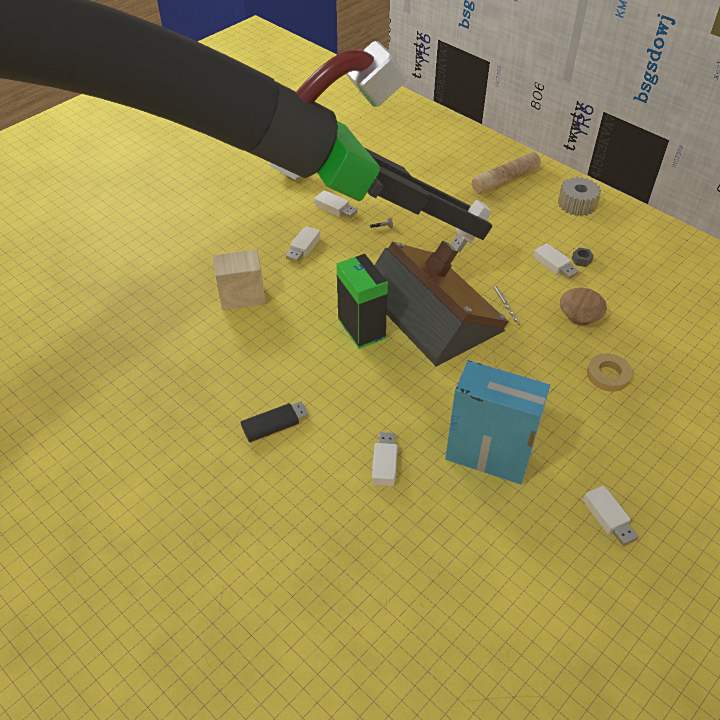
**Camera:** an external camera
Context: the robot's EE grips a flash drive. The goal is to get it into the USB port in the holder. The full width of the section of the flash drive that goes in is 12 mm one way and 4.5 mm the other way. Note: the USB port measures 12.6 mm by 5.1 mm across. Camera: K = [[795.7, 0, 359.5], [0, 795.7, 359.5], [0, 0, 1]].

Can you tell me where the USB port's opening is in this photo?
(450, 246)

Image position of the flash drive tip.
(455, 248)

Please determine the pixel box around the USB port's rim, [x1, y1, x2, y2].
[444, 241, 456, 250]

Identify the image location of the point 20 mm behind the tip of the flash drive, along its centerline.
(468, 228)

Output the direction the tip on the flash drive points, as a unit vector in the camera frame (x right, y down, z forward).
[-0.50, 0.77, 0.39]

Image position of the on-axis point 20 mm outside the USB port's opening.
(463, 226)

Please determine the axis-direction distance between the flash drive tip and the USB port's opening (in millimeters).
1.5

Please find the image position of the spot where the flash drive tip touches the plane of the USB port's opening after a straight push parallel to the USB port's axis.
(454, 249)

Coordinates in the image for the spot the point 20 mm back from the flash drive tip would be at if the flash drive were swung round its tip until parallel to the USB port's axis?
(468, 228)

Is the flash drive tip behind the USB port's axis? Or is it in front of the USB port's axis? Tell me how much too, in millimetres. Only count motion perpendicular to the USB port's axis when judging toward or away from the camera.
Hard to tell from this view: somewhere between 6.0 mm in front and 11.0 mm behind. I'd look again from closer, or from another side.

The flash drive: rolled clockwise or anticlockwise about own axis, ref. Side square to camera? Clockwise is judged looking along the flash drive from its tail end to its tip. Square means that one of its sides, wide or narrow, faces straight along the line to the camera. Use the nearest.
Anticlockwise

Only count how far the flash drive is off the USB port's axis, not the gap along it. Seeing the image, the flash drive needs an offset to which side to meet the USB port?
The left

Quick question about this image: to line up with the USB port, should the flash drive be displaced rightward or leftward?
It should be displaced leftward.

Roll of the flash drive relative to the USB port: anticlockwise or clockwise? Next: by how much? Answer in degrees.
Hard to tell from this view: probably between 34° clockwise and 1° clockwise. A closer look or another angle would help.
